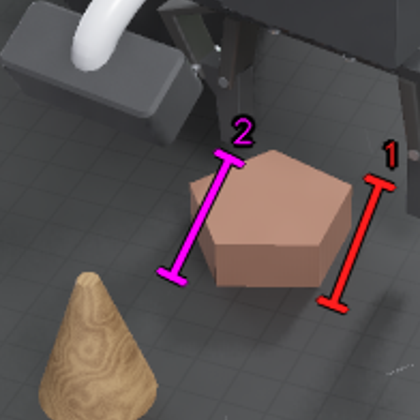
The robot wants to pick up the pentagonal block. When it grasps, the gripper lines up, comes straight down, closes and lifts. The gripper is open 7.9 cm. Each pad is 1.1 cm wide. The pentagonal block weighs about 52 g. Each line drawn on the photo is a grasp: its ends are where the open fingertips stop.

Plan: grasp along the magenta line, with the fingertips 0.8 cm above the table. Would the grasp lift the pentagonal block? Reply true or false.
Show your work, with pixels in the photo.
Open fingertips: (172, 276) and (229, 158)
Way in: clear.
The fingers overlap it by 1.3 cm from their tips.
They meet a corner or a slope.
That's too steep for friction to hold.
Answer: false
